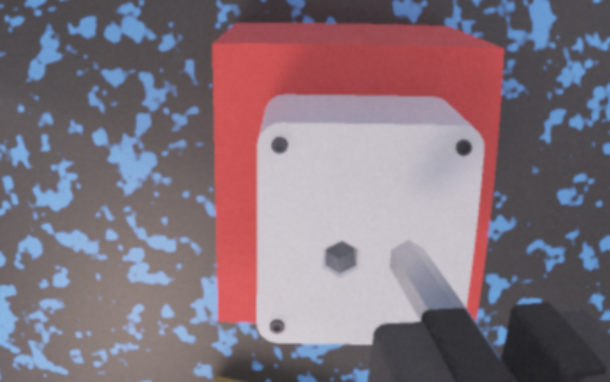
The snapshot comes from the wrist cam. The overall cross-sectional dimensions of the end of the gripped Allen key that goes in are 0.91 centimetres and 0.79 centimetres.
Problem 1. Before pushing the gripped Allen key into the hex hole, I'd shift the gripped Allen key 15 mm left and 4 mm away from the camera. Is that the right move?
Not yet. Swing the gripped Allen key's rear end 7 deg left and 3 deg towards the camera, pivoting on its tip. Then make that move, and guide it straight in.
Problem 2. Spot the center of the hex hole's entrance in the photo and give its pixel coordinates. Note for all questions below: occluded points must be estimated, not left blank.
(341, 258)
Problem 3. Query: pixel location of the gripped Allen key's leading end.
(405, 256)
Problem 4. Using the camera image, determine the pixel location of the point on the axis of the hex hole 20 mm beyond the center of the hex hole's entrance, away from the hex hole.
(346, 293)
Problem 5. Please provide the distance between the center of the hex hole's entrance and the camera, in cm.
17.8 cm
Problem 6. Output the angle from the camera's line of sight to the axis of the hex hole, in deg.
24
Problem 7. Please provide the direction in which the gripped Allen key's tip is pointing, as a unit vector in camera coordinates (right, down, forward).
[-0.01, -0.28, 0.96]
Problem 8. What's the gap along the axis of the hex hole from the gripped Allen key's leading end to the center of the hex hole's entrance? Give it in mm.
18 mm
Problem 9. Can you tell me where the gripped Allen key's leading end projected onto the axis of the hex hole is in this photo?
(345, 288)
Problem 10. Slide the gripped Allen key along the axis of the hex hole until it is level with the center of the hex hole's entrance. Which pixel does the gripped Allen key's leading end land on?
(396, 228)
